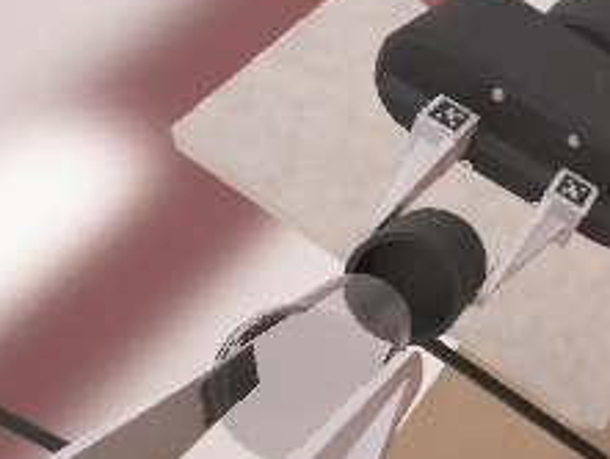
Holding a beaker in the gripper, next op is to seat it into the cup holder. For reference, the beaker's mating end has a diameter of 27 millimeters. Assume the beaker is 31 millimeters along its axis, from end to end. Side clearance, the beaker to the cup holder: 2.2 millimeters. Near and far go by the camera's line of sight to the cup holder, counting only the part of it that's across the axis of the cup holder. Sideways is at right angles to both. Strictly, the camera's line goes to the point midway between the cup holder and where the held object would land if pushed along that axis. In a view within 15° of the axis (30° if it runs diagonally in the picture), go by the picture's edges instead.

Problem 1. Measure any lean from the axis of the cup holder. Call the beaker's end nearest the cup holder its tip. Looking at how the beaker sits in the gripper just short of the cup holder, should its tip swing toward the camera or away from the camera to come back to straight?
Its tip should swing 9° toward the camera.
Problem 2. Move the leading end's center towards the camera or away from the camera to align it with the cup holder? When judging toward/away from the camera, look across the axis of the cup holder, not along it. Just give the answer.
away
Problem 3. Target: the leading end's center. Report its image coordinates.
(356, 324)
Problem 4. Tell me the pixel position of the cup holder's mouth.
(402, 289)
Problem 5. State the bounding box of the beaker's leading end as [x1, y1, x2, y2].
[299, 274, 411, 374]
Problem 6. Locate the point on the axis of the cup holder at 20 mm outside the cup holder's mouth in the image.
(369, 321)
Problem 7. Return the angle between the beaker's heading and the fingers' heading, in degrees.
10°
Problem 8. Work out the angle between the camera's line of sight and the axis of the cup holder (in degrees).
34°
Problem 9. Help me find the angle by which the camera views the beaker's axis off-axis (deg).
29°
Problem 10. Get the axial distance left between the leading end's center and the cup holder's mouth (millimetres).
29.5 mm
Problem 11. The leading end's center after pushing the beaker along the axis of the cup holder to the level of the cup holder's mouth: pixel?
(407, 276)
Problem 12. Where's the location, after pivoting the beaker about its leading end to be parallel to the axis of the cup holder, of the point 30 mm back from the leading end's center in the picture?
(281, 394)
